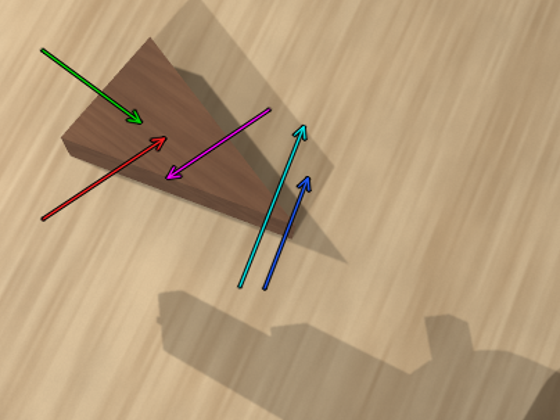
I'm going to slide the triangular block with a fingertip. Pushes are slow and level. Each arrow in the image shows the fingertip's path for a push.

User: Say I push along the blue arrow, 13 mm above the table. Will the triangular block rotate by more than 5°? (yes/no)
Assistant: yes
